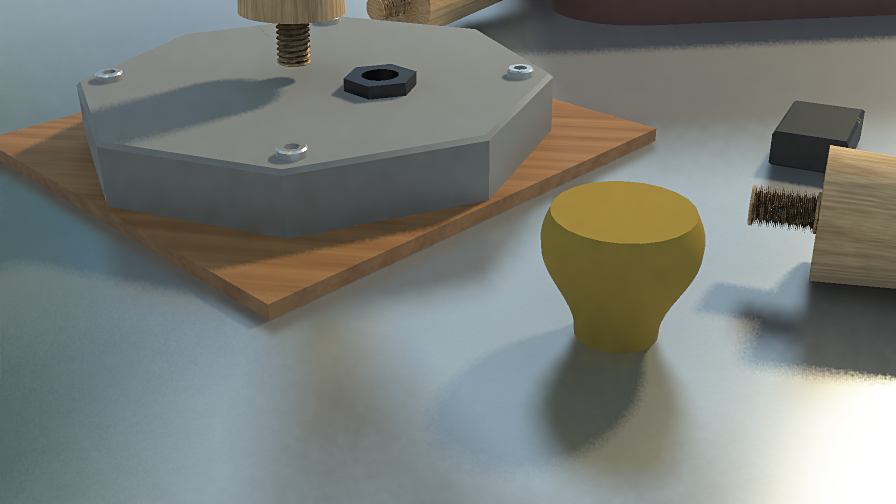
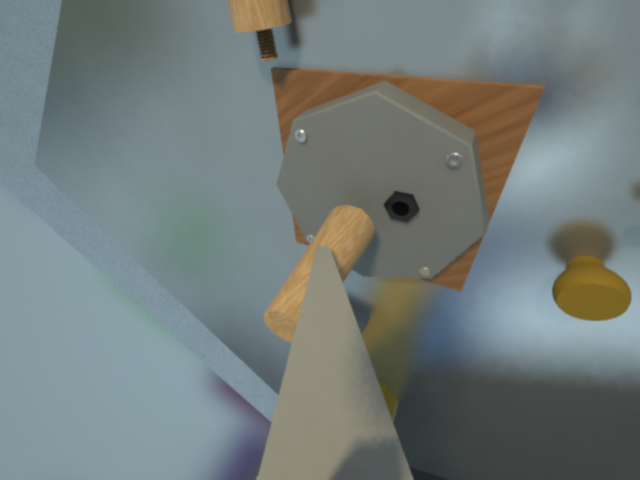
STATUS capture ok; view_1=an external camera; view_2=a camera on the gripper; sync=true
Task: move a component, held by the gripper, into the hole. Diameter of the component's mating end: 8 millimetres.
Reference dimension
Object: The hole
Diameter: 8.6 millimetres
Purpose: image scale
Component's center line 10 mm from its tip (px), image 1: (292, 20)
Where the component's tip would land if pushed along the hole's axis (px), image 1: (294, 65)
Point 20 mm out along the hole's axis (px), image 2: (388, 234)
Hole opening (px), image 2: (400, 208)
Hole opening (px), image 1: (380, 74)
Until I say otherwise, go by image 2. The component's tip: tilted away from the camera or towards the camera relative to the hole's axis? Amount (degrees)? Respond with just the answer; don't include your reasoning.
3° away
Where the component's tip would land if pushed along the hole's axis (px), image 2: (359, 213)
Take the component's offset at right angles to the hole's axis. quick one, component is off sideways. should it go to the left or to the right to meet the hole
to the right
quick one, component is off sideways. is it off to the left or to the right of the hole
to the left
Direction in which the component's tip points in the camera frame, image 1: [-0.02, 0.90, 0.43]
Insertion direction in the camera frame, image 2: [0.44, -0.62, 0.65]
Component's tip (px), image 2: (359, 213)
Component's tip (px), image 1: (294, 62)
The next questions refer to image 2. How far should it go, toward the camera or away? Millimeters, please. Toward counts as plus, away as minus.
+15 mm
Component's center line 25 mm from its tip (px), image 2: (340, 242)
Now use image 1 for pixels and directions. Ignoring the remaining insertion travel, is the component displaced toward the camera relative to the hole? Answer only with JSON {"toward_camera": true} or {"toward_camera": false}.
{"toward_camera": false}
